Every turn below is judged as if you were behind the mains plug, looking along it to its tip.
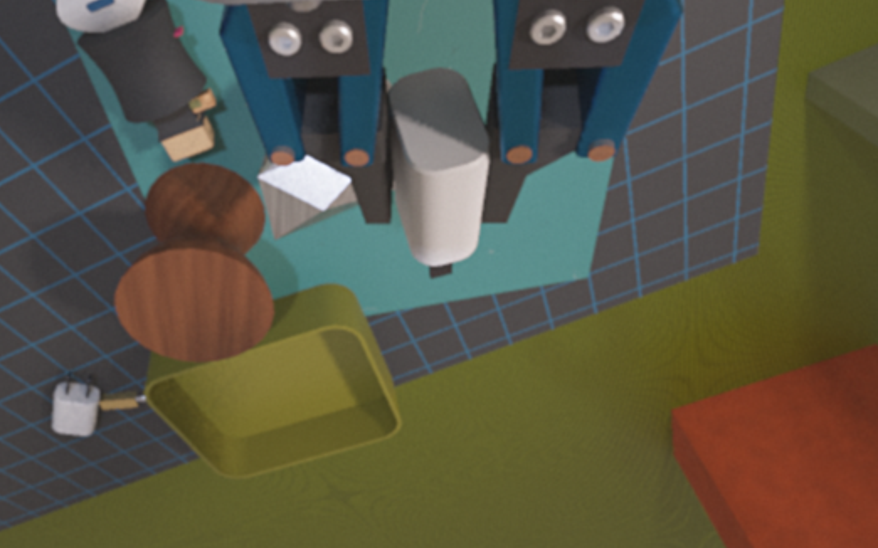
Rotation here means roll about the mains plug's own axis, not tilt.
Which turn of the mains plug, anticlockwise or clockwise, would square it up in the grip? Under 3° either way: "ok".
Clockwise
